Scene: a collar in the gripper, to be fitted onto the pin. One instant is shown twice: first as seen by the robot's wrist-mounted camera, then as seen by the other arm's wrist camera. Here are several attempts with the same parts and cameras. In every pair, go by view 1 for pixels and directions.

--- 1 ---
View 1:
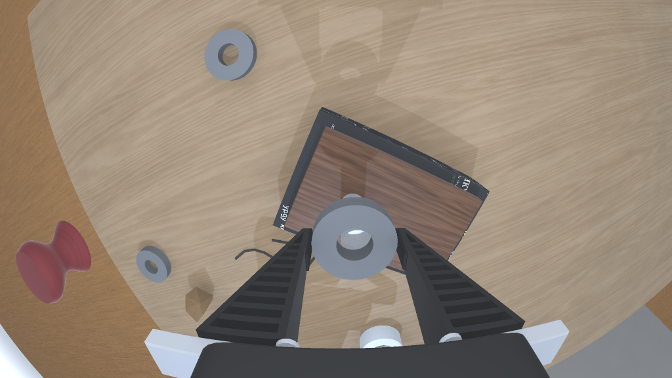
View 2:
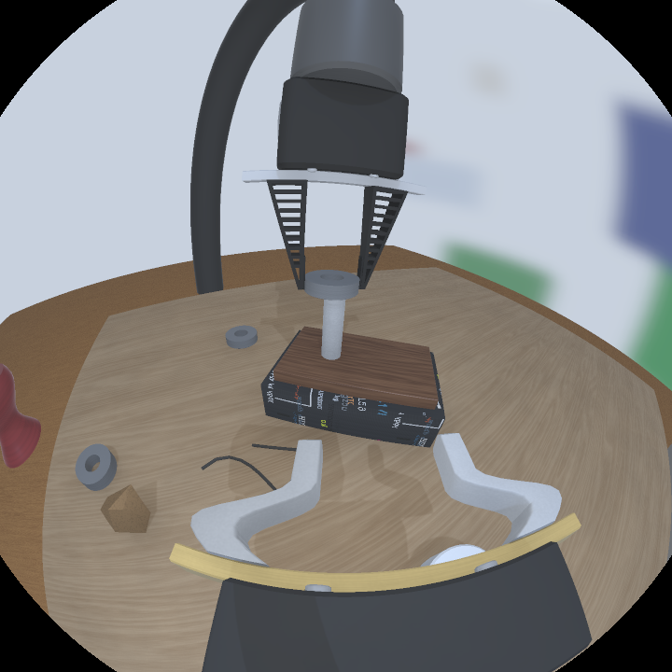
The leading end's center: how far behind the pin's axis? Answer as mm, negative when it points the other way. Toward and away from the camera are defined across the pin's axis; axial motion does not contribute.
-5
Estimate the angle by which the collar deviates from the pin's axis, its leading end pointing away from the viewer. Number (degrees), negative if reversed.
0.0
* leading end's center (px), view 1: x=353, y=234
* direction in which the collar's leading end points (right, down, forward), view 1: [0.00, -0.33, 0.94]

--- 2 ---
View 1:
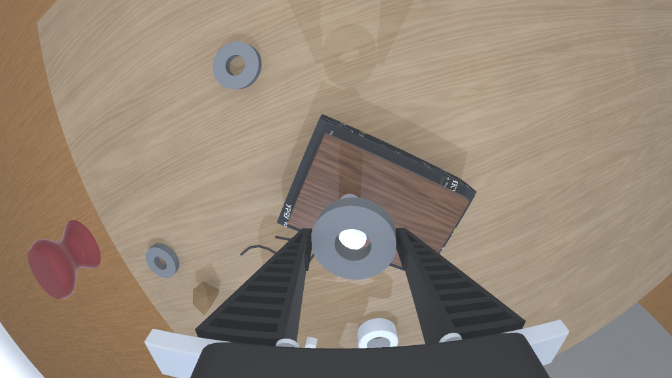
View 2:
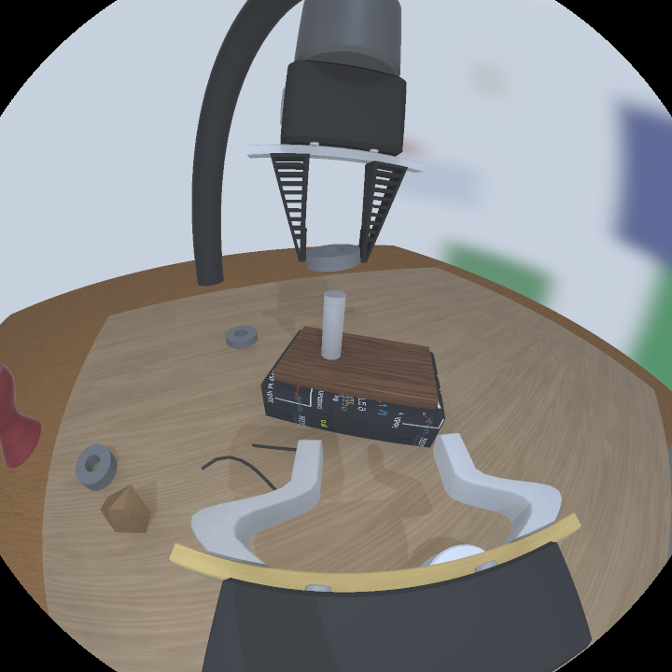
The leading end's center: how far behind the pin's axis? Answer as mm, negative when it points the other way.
-11
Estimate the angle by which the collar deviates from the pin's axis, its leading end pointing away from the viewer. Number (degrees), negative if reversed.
-0.3
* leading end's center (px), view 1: x=355, y=234
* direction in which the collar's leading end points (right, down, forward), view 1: [0.16, -0.35, 0.92]

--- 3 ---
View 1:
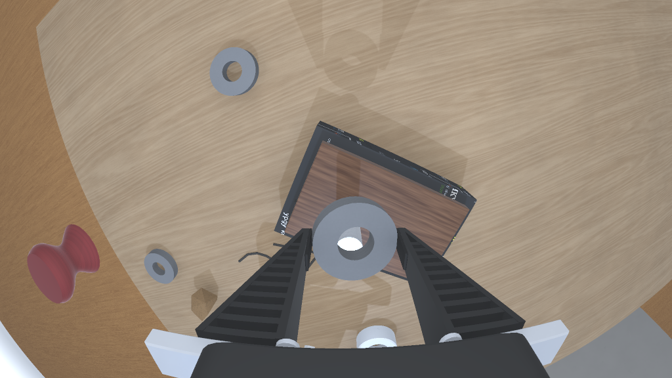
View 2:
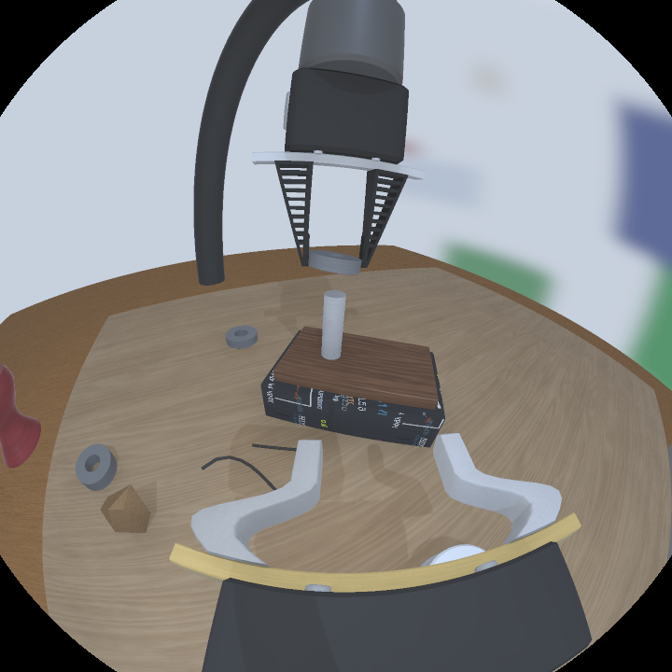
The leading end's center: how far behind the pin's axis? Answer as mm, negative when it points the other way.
-15
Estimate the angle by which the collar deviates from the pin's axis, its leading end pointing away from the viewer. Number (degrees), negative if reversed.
2.9
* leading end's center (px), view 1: x=352, y=235
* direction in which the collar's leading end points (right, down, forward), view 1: [-0.13, -0.26, 0.96]
